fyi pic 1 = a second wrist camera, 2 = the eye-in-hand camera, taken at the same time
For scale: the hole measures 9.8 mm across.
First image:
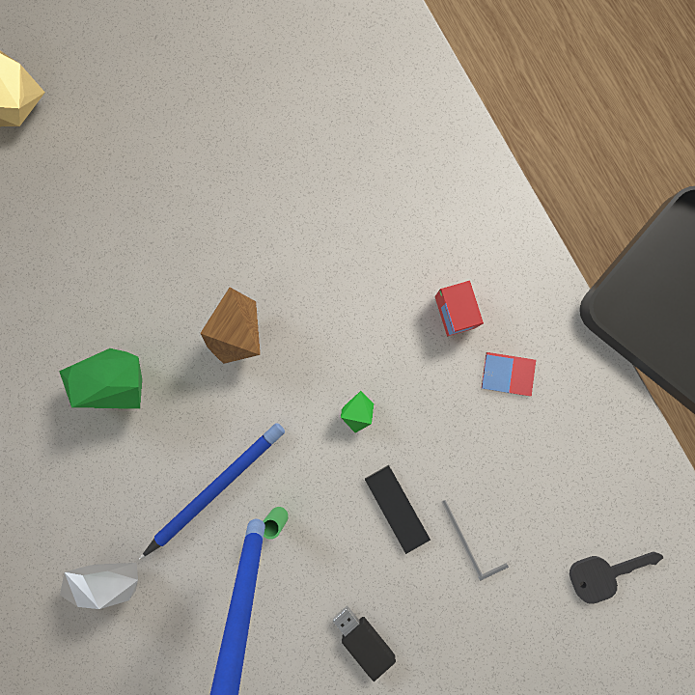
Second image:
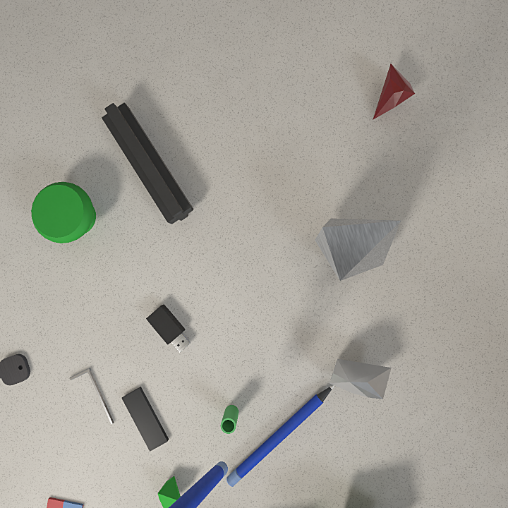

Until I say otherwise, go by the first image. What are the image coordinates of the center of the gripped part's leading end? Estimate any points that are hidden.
[256, 525]
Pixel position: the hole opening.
[270, 528]
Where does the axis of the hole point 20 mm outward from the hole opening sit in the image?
[262, 539]
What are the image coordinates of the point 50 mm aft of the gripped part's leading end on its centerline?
[242, 599]
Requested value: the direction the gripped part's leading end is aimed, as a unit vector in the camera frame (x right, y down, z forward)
[-0.08, -0.23, 0.97]
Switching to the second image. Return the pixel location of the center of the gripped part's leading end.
[221, 468]
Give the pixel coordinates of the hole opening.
[228, 426]
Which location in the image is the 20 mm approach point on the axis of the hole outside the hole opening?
[225, 439]
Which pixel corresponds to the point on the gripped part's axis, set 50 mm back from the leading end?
[199, 491]
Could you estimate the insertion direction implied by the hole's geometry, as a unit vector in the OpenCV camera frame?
[0.04, 0.03, 1.00]
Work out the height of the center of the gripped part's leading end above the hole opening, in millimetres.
36 mm
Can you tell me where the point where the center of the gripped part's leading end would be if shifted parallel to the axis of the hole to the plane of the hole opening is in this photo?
[228, 441]
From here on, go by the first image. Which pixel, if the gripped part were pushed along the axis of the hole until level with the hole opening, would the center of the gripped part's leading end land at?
[271, 507]
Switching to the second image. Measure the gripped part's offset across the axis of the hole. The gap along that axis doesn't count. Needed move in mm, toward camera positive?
12 mm
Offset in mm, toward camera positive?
-12 mm
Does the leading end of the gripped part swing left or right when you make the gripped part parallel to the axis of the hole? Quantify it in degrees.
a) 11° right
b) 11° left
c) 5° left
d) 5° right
b
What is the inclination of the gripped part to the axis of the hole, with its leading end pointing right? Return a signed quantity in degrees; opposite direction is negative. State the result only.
11
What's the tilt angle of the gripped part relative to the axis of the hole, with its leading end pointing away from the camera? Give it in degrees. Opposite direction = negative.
16
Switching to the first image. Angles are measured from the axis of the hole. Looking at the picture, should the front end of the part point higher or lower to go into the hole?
lower
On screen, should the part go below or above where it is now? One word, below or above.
below
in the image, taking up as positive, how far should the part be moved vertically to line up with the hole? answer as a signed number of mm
-12 mm
